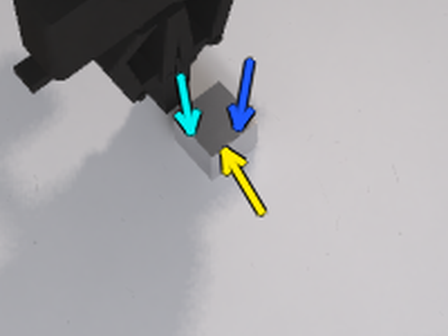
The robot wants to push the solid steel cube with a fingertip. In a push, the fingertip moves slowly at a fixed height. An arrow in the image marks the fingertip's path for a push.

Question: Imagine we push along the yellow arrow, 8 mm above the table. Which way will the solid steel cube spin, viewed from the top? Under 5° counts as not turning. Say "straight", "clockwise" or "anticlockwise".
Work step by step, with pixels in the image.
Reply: The push goes from (261, 211) to (225, 151).
In the image, it goes mostly up.
The center of mass is at (215, 131). Projected to the push's height, it's at (215, 136).
The push's line passes through the center of mass.
Pushing up, through the center of mass, slides it with almost no turn.
Answer: straight
